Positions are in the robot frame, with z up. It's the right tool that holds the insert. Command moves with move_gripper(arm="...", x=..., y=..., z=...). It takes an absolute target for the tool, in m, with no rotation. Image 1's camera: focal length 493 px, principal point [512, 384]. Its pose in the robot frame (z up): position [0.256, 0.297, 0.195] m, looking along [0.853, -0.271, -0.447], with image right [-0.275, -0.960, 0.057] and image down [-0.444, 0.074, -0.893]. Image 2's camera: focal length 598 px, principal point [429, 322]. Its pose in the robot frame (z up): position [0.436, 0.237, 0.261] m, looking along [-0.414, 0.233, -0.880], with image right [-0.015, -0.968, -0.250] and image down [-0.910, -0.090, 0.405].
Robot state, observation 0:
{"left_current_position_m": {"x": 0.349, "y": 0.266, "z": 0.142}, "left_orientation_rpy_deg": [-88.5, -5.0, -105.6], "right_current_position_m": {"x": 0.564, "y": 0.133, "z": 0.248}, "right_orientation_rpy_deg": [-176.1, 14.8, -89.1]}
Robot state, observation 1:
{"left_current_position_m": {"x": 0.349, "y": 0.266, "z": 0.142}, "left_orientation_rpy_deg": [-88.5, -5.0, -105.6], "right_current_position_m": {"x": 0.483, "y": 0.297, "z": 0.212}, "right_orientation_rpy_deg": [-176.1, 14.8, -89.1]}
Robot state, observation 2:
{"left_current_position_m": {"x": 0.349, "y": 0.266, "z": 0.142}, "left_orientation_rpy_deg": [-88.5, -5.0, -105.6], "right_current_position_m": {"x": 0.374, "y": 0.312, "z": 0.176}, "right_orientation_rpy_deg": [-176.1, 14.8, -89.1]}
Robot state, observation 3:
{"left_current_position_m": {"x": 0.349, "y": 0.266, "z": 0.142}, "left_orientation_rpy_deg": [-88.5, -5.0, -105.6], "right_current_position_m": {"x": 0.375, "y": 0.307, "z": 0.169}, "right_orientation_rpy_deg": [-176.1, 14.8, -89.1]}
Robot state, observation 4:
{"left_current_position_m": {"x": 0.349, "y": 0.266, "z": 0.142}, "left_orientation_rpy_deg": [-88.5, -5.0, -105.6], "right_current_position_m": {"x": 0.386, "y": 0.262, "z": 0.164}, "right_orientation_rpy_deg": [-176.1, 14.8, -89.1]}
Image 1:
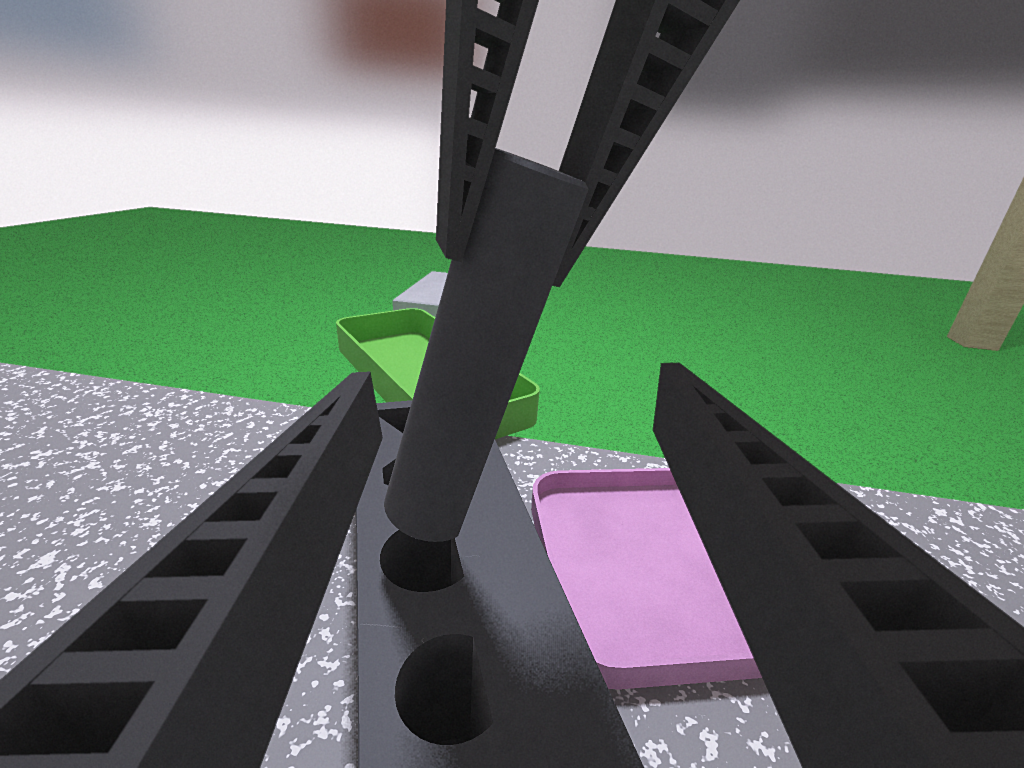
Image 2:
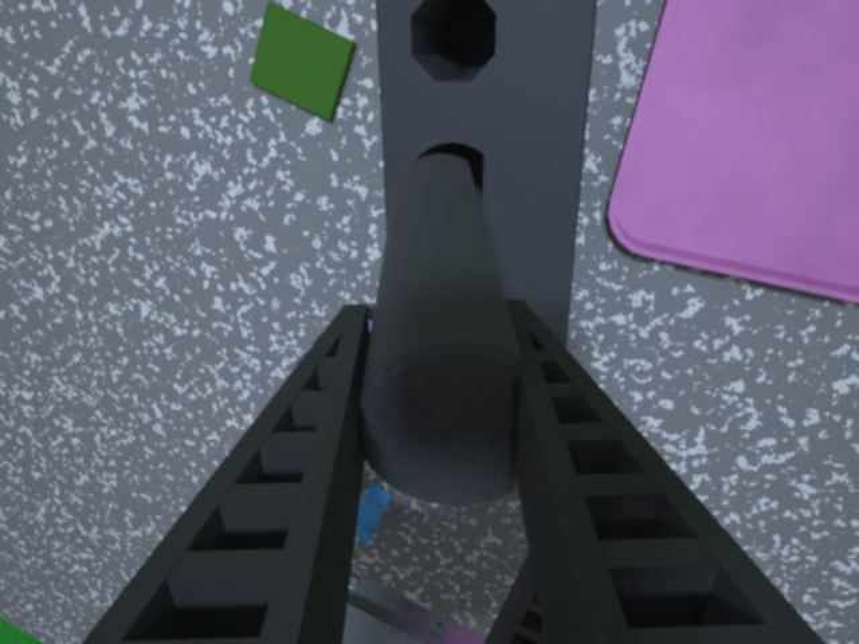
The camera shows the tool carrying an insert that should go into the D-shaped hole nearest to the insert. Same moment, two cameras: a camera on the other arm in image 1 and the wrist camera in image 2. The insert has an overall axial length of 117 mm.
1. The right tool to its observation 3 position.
move_gripper(arm="right", x=0.375, y=0.307, z=0.169)
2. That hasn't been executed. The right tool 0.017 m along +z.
move_gripper(arm="right", x=0.386, y=0.262, z=0.181)
